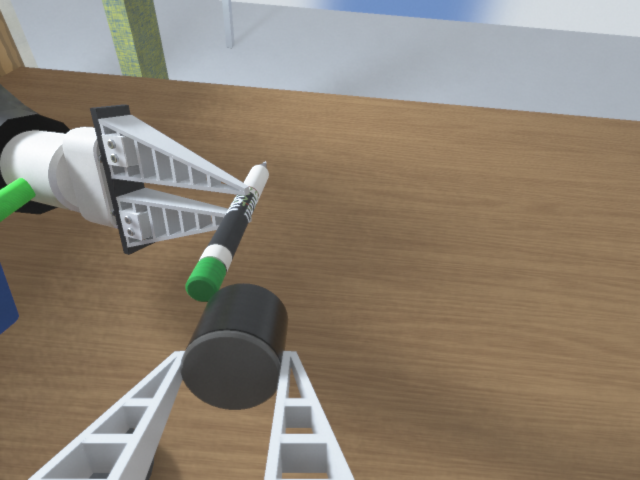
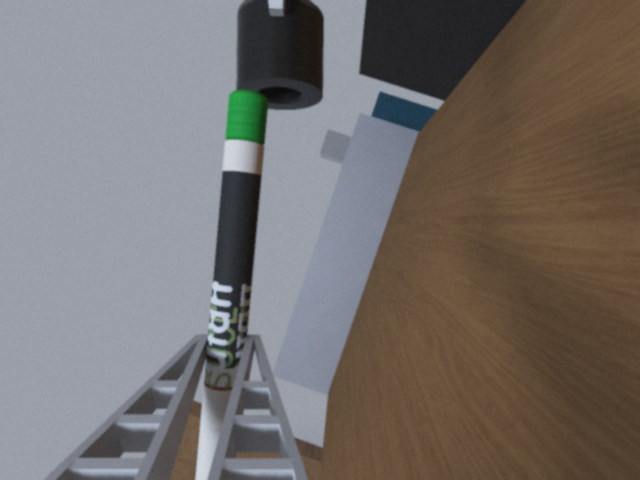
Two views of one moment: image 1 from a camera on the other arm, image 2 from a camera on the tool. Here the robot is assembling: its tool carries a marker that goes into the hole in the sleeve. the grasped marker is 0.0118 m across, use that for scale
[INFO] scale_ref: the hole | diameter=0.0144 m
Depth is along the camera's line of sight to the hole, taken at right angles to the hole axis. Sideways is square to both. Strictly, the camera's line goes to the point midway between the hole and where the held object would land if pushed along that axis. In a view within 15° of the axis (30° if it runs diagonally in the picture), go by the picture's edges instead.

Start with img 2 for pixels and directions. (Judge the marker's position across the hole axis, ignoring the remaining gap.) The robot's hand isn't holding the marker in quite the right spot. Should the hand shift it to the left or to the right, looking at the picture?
It should shift it to the right.
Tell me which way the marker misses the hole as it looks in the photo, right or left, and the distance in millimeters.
Left, 9.8 millimeters
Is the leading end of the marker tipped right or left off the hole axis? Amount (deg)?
right, 4°
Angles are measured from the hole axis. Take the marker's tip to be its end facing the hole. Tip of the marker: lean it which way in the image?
Left
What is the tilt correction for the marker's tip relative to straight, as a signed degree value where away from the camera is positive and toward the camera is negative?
+3°
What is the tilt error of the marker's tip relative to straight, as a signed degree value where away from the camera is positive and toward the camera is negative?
-3°
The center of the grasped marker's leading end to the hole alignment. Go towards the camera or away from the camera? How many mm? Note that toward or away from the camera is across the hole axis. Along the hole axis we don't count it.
away, 16.0 mm
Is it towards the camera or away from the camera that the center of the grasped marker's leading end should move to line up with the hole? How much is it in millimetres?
away, 16.0 mm
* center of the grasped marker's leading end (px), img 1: [200, 291]
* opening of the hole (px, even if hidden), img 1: [246, 319]
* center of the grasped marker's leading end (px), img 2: [249, 95]
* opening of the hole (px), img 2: [280, 95]
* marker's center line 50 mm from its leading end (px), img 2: [234, 260]
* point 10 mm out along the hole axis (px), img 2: [279, 124]
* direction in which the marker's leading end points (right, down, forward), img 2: [0.10, -0.99, -0.04]
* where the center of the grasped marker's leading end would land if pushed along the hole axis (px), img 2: [249, 74]
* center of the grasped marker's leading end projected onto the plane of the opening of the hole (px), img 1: [195, 300]
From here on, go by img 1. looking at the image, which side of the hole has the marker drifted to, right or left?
left
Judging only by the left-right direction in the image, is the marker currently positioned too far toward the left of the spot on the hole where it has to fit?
Yes
